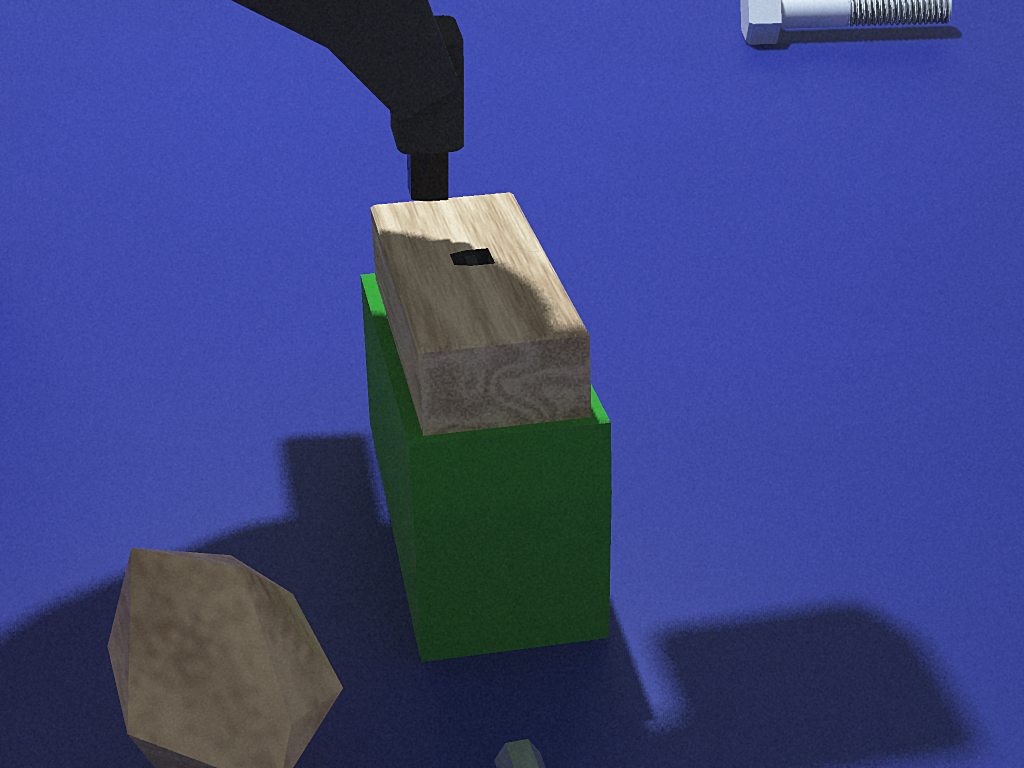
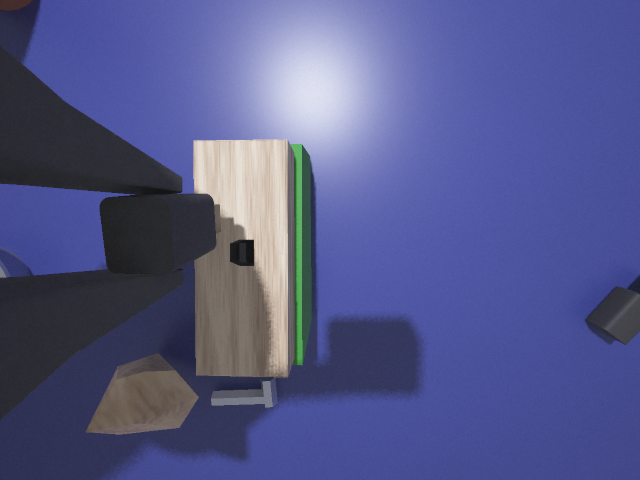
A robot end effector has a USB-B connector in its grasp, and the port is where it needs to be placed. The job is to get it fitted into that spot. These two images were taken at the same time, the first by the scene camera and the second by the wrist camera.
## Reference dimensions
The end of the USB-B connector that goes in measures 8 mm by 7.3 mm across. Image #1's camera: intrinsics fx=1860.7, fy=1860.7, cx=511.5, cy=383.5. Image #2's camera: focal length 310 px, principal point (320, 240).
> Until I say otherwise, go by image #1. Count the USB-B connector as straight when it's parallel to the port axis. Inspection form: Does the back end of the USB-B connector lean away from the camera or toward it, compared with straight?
The back end leans 8° toward the camera.
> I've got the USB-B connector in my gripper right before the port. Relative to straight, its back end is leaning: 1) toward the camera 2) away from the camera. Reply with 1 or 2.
1
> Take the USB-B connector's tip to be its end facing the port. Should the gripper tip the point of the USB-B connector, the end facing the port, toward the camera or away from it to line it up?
Toward the camera
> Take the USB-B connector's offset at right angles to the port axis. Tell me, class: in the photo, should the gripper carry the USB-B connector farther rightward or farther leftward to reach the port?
It should carry it farther rightward.
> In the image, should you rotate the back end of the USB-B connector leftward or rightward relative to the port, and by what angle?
Leftward, 2°
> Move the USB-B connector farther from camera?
No
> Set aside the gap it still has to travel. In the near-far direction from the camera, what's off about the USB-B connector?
It's too far from the camera.
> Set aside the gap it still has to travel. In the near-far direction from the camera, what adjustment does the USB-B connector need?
Move it nearer the camera.
